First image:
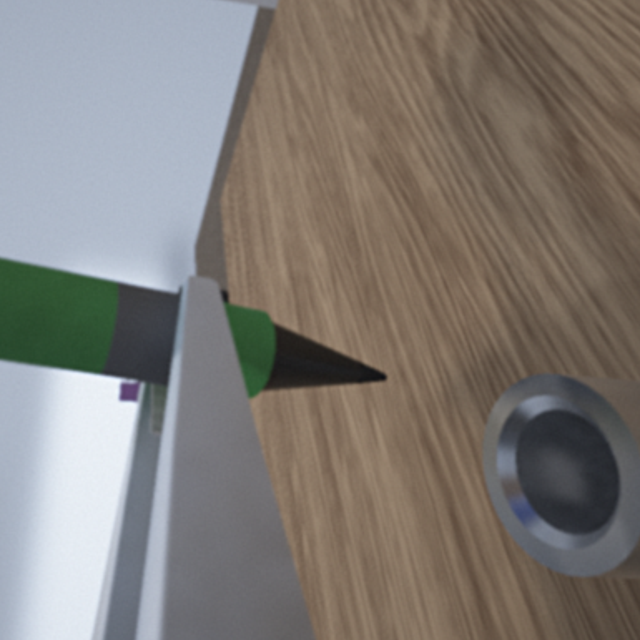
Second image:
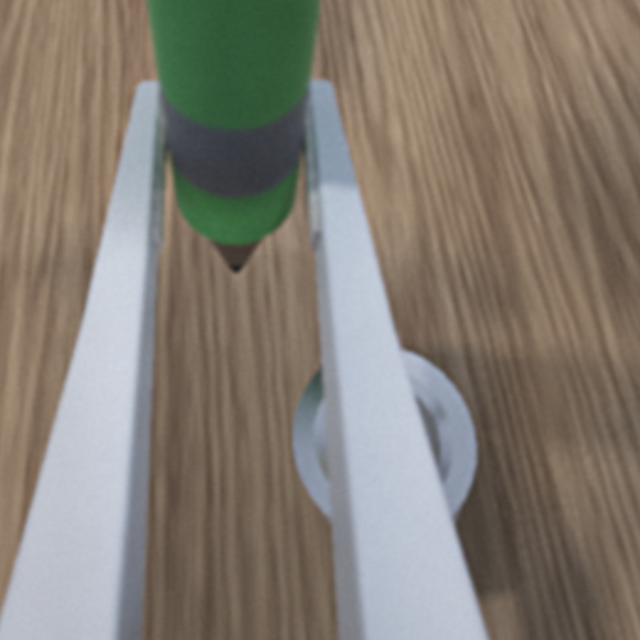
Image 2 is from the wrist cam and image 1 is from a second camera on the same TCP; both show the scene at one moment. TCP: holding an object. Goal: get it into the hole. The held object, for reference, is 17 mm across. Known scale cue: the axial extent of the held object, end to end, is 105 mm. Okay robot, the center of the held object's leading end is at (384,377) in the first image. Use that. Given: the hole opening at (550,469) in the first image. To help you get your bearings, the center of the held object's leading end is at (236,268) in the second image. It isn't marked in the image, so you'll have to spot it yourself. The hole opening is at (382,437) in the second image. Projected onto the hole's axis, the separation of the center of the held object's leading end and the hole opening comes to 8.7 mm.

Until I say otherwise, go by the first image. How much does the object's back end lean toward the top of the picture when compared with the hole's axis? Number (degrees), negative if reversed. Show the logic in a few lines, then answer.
Leading end at (384,377)
50 mm back along its center line: (148,335)
If it were straight, that would be at (139,358)
The difference has a component of 20.1 px toward the top of the picture
At about 5.38 px/mm, that's 20.1 / 5.38 = 3.7 mm
Its back end leans asin(3.7 / 50) = 4° that way, so its leading end points toward the bottom of the picture
Final answer: 4
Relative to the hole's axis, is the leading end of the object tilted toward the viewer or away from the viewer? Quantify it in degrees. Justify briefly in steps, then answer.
If it were straight, the object would be seen about 61° from end-on
It's seen about 52° from end-on
Its back end leans 61 - 52 = 9° toward the viewer, so its leading end points away from the viewer
Final answer: 9° away
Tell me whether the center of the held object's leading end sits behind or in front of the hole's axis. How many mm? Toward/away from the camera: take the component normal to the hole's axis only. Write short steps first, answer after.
Leading end at (384,377), hole at (550,469)
Gap along the axis ≈ 8.7 mm
Pushed straight in, it lands at (424,380)
Its miss has a component of 120.2 px away from the viewer
Scale that way ≈ 3.99 px/mm
Offset = 120.2 / 3.99 = 30.1 mm
Final answer: 30.1 mm behind
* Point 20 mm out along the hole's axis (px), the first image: (422,461)
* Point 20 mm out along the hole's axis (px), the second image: (378,406)
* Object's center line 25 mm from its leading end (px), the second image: (235,201)
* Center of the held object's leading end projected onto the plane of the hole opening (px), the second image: (244,287)
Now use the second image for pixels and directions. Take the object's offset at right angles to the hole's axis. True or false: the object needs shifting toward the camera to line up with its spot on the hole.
True
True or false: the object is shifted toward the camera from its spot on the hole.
False
